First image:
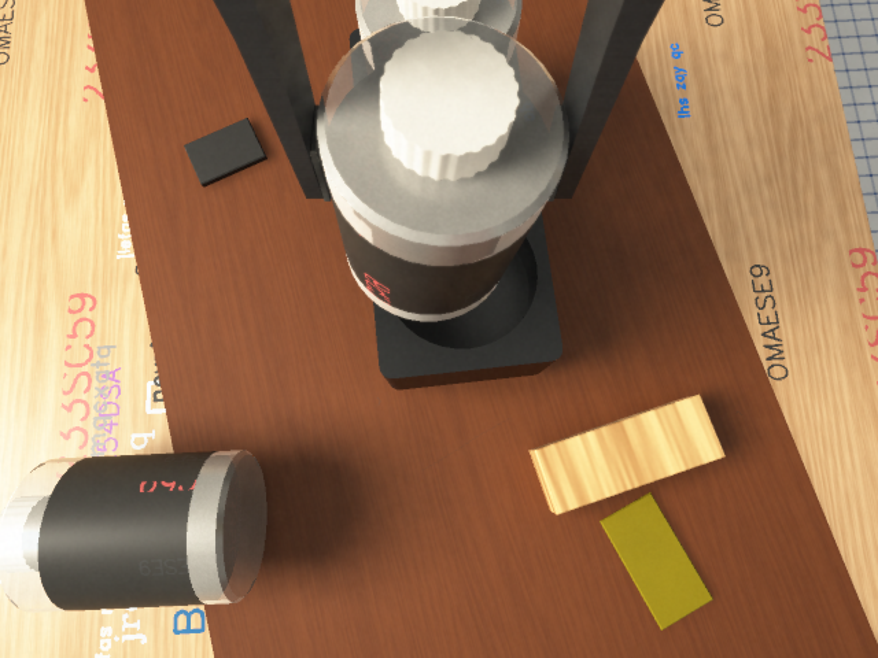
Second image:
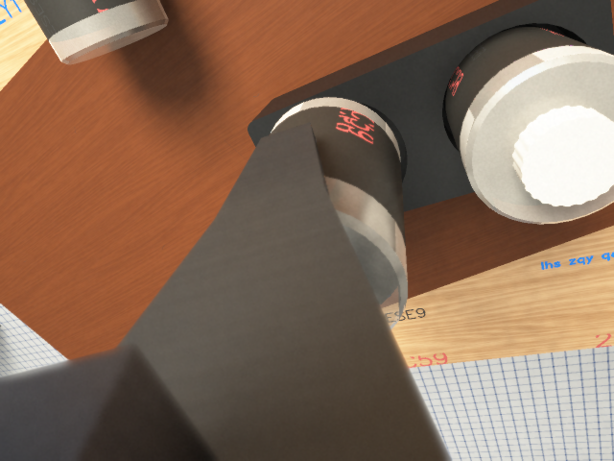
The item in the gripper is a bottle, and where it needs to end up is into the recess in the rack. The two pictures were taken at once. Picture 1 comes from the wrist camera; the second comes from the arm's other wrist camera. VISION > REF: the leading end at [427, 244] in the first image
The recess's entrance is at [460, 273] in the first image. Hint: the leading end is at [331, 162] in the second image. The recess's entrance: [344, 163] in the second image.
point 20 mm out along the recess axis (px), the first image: [462, 258]
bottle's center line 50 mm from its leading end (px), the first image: [436, 185]
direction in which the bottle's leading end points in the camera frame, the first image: [-0.07, 0.20, 0.98]
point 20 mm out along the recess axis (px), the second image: [339, 178]
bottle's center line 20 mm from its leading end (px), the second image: [326, 184]
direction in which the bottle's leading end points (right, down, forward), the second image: [0.16, -0.59, 0.79]
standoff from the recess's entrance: 32.5 mm
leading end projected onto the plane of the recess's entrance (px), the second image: [339, 138]
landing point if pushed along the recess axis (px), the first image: [428, 270]
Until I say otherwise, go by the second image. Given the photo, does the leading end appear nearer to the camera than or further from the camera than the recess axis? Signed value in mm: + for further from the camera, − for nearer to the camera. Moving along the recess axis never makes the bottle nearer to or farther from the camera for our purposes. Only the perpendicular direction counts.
-12.7
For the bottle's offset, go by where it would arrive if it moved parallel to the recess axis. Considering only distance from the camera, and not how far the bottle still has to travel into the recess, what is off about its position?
It is too close to the camera
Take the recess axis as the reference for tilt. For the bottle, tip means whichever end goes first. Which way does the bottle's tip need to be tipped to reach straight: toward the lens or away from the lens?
Away from the lens, by 3°.
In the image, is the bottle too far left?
Yes
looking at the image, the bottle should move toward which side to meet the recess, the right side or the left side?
the right side
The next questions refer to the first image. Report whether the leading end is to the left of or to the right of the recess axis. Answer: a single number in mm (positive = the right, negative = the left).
-13.9
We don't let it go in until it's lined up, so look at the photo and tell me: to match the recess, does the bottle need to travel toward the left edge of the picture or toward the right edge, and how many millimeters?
Toward the right edge, 13.9 mm
